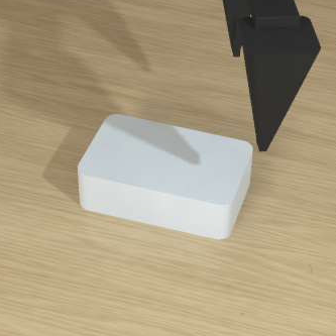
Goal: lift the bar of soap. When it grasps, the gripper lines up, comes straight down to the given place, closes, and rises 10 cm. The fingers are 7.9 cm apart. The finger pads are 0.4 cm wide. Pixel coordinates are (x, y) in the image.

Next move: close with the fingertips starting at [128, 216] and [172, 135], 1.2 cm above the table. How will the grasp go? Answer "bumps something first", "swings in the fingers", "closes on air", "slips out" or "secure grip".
secure grip
